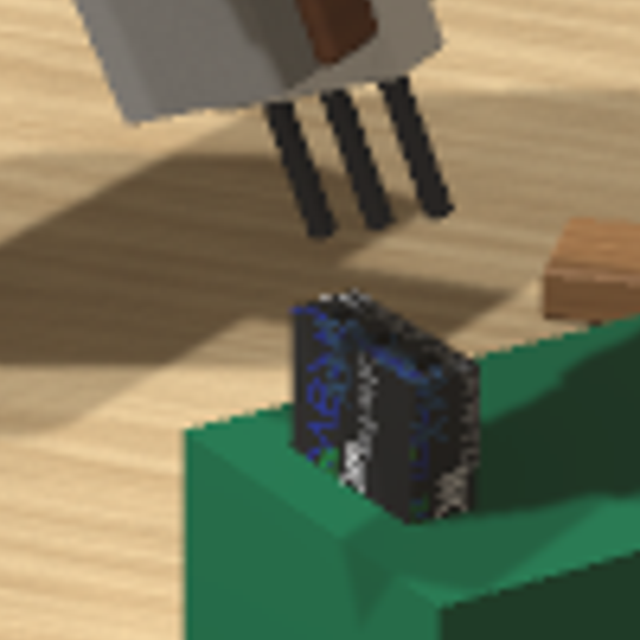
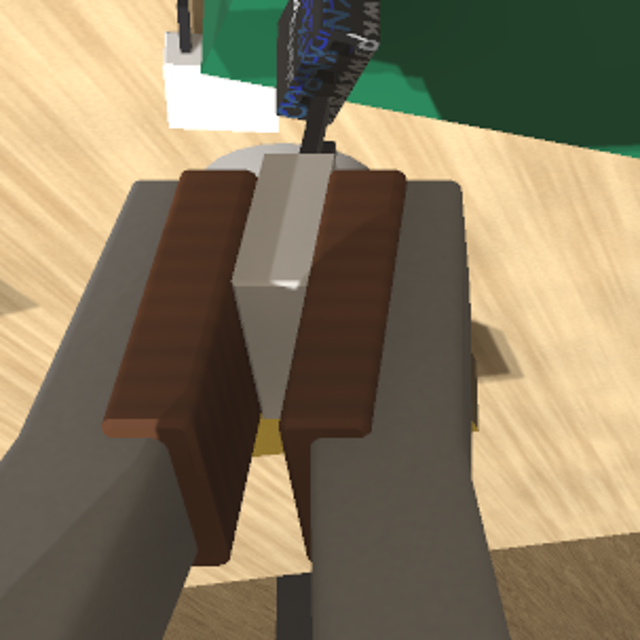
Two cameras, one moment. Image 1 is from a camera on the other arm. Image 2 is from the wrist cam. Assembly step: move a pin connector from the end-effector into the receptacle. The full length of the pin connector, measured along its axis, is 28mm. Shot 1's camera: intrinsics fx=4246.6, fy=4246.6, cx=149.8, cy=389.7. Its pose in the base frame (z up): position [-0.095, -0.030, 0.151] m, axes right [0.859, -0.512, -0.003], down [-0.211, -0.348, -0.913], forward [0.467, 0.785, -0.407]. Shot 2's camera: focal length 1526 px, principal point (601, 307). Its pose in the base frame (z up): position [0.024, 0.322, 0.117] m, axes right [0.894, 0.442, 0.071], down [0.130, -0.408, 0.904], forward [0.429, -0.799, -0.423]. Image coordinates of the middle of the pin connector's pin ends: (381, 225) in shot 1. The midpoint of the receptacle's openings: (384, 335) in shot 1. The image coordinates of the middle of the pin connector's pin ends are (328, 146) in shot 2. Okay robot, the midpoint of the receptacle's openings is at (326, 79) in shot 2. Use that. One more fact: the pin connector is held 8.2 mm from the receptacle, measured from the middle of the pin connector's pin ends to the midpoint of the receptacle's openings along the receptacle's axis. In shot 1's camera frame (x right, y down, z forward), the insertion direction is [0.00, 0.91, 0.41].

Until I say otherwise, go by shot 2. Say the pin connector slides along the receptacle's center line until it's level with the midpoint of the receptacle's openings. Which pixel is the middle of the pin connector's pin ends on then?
(328, 75)

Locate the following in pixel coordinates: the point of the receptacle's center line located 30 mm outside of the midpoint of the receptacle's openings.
(324, 358)

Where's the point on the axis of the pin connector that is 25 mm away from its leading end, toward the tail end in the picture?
(289, 330)

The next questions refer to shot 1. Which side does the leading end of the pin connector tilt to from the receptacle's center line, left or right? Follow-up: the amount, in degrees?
right, 20°

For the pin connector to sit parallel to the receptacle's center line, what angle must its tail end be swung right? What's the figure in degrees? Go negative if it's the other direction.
+20

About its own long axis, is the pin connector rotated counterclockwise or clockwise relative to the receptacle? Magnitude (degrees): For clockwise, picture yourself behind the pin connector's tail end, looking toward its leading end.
counterclockwise, 26°

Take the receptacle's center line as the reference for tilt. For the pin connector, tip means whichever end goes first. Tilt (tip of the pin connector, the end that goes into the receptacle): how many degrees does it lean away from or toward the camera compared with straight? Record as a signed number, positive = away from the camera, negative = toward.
-7°

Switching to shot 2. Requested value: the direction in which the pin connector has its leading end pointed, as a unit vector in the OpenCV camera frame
[0.00, -0.69, 0.72]

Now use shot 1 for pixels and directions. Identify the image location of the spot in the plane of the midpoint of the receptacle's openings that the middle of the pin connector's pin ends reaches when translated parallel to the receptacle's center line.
(379, 332)

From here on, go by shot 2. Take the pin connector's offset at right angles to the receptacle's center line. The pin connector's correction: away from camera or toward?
Away from the camera.

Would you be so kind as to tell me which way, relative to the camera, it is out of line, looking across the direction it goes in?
Toward the camera
